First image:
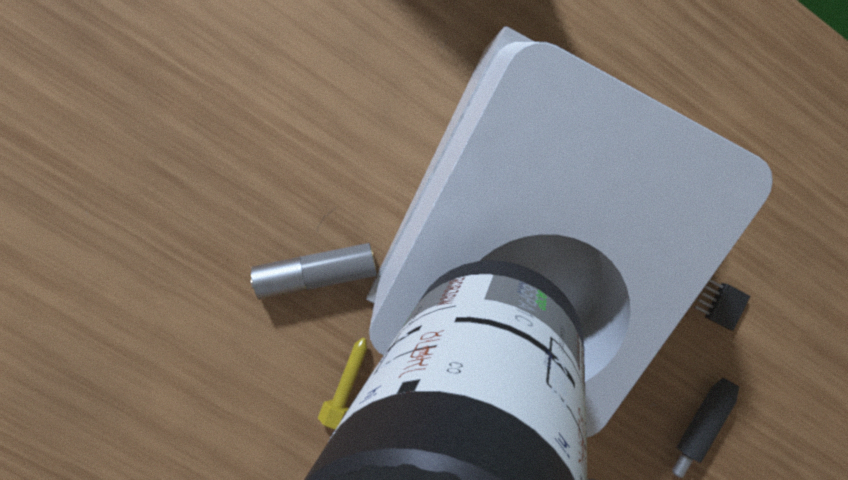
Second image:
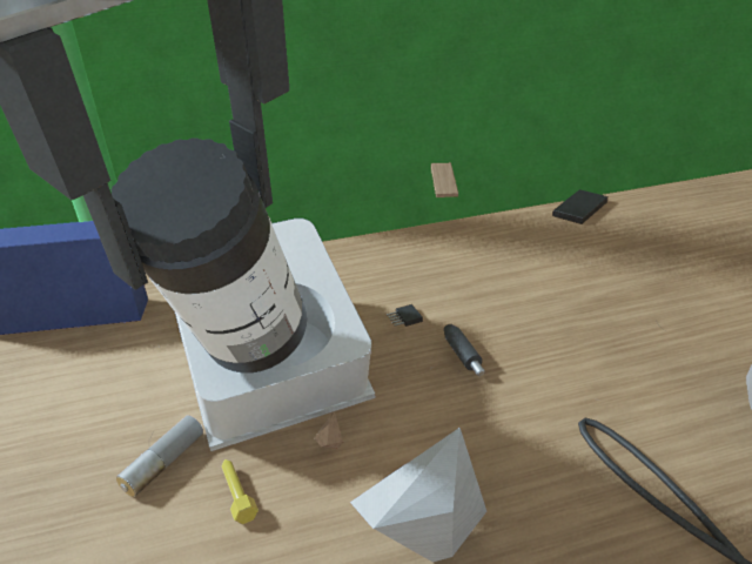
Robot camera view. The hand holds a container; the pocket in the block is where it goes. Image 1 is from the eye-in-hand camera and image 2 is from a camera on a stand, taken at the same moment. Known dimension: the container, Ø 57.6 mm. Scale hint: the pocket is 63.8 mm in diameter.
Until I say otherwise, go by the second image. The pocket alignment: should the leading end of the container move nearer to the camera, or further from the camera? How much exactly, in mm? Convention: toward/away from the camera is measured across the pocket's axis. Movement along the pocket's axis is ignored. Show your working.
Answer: The second image: leading end at x=256, y=326, pocket at x=279, y=322
The first image: leading end at x=496, y=338, pocket at x=541, y=318
Let g be the gap along the axis, d the offset away from the second image's camera, and s the offset to the right in the second image
s ≈ -13.2 mm
In the second image it looks -1.2 mm out along the axis: 0.62 g + 0.78 d + 0.02 s = -1.2
In the first image it looks 1.0 mm out along the axis: 0.48 g - 0.41 d + 0.77 s = 1.0
Solving: g = 13.2 mm, d = -11.7 mm
Answer: 11.7 mm further
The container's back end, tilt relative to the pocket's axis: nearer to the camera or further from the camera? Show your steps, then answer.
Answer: Leading end at x=256, y=326
50 mm back along its center line: x=227, y=276
If it were straight, that would be at x=248, y=262
The difference has a component of 9.8 px nearer to the camera
At about 1.5 px/mm, that's 9.8 / 1.5 = 6.5 mm
Its back end leans asin(6.5 / 50) = 7° that way, so its leading end points further from the camera
Answer: Nearer
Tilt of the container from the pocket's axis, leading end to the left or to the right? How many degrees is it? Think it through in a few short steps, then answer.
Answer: Leading end at x=256, y=326
50 mm back along its center line: x=227, y=276
If it were straight, that would be at x=248, y=262
The difference has a component of 21.6 px to the left
At about 2.12 px/mm, that's 21.6 / 2.12 = 10.2 mm
Its back end leans asin(10.2 / 50) = 12° that way, so its leading end points to the right
Answer: 12° right
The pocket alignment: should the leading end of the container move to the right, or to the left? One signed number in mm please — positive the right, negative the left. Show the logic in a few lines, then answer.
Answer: Leading end at x=256, y=326, pocket at x=279, y=322
Gap along the axis ≈ 13.4 mm
Pushed straight in, it lands at x=257, y=340
Its miss has a component of 23.5 px to the left
Scale that way ≈ 1.78 px/mm
Offset = 23.5 / 1.78 = 13.2 mm
Answer: 13.2
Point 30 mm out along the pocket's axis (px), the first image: x=559, y=361
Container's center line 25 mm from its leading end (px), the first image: x=485, y=376
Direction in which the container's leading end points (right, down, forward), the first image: [0.24, -0.29, 0.92]
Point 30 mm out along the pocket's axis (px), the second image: x=277, y=287
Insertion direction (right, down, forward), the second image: [-0.07, 0.67, 0.74]
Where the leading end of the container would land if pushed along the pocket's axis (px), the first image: x=491, y=320
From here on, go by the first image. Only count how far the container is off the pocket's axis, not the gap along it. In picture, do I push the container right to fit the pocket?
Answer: Yes
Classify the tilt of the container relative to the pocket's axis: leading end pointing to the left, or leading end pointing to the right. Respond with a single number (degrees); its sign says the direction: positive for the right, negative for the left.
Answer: 13
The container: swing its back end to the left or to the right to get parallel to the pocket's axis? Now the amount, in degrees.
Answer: 13° right
